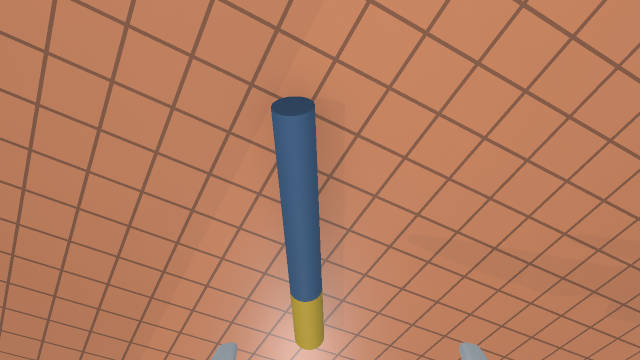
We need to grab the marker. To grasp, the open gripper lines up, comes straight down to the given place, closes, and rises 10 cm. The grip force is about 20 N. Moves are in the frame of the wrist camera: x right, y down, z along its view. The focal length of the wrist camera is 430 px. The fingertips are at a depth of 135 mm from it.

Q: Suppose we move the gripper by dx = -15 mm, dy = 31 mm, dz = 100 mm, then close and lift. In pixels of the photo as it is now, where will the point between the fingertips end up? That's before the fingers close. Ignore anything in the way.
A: (308, 331)

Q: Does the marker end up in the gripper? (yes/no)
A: yes

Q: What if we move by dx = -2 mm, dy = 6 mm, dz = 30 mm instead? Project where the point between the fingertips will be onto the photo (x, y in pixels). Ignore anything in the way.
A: (337, 330)

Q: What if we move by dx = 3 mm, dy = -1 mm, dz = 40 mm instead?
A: (348, 305)

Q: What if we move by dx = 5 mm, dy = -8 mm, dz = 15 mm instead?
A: (358, 306)

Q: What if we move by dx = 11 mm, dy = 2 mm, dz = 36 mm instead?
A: (370, 314)
